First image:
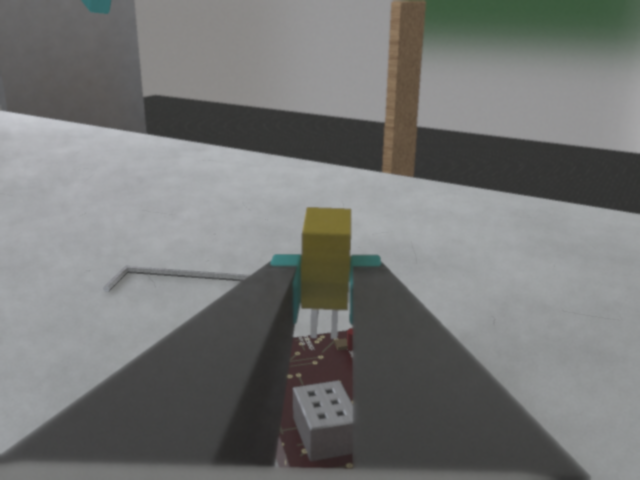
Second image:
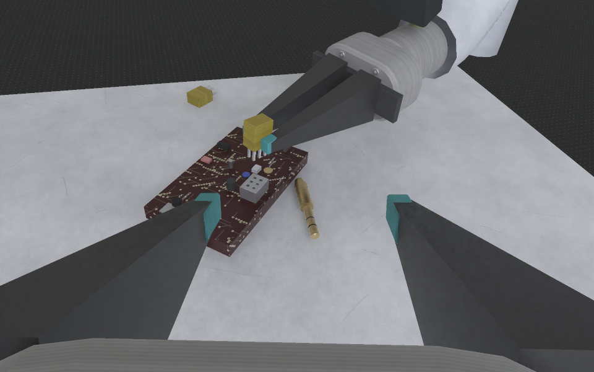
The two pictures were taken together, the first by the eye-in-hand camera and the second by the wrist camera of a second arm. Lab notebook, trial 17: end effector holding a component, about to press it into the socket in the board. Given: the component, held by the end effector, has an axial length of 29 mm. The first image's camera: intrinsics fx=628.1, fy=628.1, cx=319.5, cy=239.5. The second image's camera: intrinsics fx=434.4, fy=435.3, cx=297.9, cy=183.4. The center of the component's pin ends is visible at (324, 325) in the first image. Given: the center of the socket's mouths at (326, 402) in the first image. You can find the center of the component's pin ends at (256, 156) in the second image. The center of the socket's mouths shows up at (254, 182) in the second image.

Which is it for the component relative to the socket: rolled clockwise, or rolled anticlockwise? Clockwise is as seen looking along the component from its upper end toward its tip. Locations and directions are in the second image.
Clockwise

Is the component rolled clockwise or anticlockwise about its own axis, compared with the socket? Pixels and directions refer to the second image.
Clockwise

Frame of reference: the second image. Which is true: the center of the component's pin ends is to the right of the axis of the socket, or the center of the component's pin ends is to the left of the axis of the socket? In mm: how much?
Right, 1.4 mm

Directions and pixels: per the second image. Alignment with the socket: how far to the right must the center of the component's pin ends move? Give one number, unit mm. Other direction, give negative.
-1.4

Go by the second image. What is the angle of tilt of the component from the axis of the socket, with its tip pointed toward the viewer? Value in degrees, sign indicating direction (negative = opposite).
2

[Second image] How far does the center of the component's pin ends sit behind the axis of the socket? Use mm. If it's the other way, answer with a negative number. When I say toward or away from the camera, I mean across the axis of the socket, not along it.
0.2

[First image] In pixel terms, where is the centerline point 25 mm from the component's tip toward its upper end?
(327, 235)

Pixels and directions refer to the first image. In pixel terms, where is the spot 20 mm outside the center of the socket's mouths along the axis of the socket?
(327, 338)

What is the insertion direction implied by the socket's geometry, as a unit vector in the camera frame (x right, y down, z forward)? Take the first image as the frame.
[-0.01, 0.93, 0.37]

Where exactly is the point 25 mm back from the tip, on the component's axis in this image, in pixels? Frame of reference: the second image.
(258, 125)

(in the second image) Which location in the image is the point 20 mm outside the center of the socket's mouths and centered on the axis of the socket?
(254, 161)

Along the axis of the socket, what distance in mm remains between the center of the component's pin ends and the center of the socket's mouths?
24.4 mm

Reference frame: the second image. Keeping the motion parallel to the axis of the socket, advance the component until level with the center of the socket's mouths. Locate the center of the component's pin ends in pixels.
(256, 182)

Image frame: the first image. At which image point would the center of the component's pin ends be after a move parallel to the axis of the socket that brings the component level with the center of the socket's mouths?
(323, 405)

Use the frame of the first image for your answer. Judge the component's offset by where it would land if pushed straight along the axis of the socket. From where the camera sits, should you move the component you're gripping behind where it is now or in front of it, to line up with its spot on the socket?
Behind
